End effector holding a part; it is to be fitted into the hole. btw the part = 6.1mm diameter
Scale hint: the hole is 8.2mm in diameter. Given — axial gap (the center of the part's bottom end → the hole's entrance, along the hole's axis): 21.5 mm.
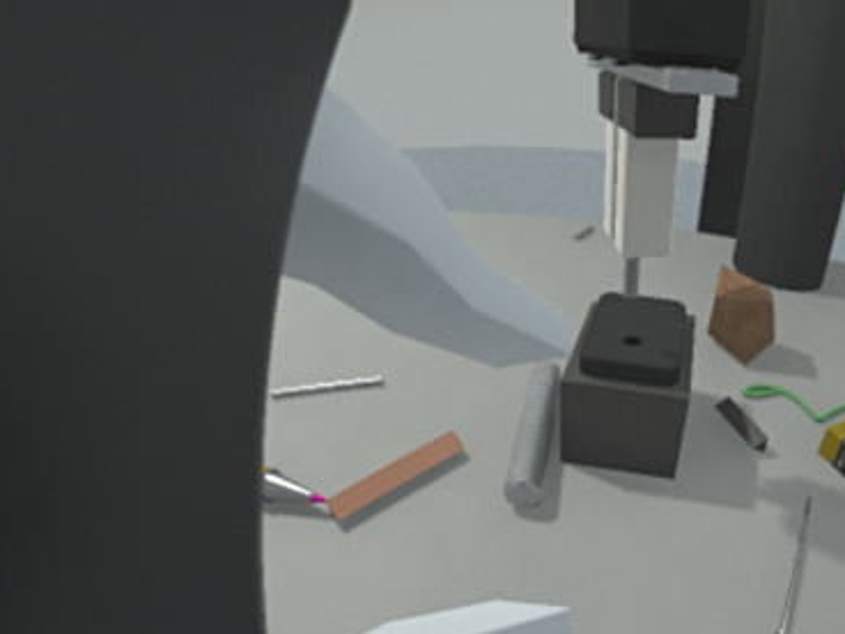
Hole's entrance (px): [632, 341]
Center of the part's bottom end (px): [630, 295]
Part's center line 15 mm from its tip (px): [632, 261]
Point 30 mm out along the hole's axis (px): [638, 276]
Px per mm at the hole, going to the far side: 1.2
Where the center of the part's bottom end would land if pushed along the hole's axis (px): [626, 341]
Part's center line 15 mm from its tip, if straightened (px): [633, 261]
